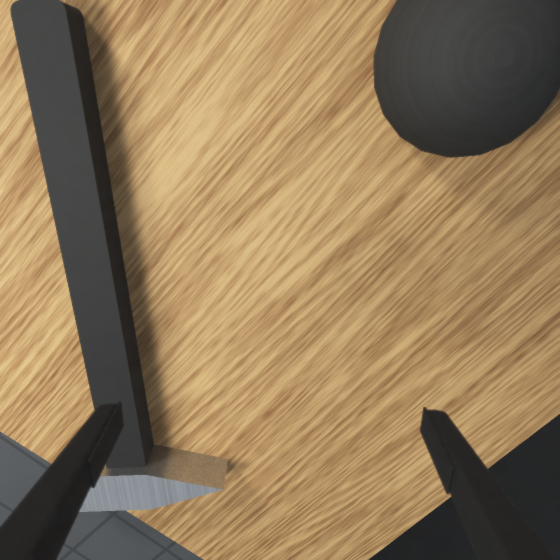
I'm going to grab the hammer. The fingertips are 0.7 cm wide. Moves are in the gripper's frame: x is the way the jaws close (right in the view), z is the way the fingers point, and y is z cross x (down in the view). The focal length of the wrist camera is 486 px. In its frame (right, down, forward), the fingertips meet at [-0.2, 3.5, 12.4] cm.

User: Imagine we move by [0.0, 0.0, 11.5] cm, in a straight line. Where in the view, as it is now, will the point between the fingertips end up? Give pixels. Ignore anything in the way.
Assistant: [275, 268]

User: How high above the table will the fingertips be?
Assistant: -1.4 cm

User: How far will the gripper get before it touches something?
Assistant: About 10.2 cm
